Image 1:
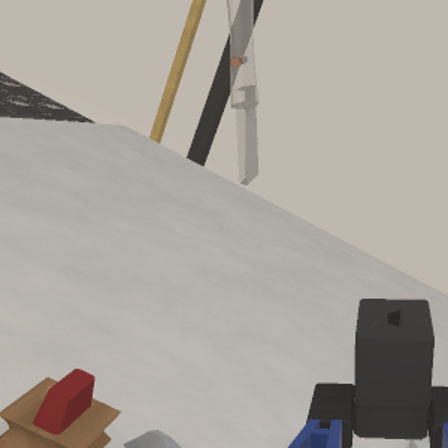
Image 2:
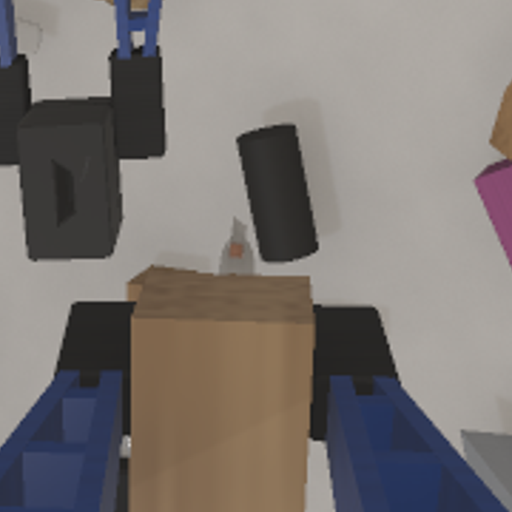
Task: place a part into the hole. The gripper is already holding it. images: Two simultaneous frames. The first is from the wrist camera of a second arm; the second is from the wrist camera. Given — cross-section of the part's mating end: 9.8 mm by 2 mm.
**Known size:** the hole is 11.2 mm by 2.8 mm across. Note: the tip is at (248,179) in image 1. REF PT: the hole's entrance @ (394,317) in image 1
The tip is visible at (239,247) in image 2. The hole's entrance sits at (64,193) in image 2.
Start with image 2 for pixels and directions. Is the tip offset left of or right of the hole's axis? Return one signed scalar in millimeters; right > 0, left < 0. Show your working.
Tip at (239,247), hole at (64,193)
Gap along the axis ≈ 28.3 mm
Pushed straight in, it lands at (238,198)
Its miss has a component of 171.1 px right
Scale that way ≈ 5.64 px/mm
Offset = 171.1 / 5.64 = 30.3 mm
Answer: 30.3

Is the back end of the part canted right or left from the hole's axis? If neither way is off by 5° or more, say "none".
none

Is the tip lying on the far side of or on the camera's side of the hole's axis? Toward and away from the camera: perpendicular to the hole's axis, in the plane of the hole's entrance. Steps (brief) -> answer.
Image 2: tip at (239,247), hole at (64,193)
Image 1: tip at (248,179), hole at (394,317)
Let g be the gap along the axis, d the offset away from image 2's camera, and s the offset to the right in image 2
s ≈ 30.3 mm
In image 2 it looks -4.0 mm out along the axis: 0.29 g + 0.93 d - 0.22 s = -4.0
In image 1 it looks 27.2 mm out along the axis: 0.94 g + 0.33 d + 0.08 s = 27.2
Solving: g = 28.5 mm, d = -6.0 mm
Answer: Camera's side

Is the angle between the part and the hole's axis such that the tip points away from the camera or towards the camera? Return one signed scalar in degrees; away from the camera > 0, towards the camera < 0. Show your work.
If it were straight, the part would be seen about 18° from end-on
It's seen about 13° from end-on
Its back end leans 18 - 13 = 5° towards the camera, so its tip points away from the camera
Answer: 5

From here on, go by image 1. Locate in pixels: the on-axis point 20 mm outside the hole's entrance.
(398,223)

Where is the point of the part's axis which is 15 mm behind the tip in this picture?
(244,100)

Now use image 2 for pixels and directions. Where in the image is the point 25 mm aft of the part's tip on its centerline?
(234,289)

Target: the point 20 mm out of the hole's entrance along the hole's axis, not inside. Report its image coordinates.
(49,225)

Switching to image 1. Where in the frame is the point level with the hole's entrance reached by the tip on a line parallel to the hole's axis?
(255,311)

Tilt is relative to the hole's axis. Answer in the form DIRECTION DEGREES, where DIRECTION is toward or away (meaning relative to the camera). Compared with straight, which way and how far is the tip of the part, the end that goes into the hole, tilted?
away 5

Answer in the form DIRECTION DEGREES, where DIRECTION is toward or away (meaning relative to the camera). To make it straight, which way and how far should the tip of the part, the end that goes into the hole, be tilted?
toward 5
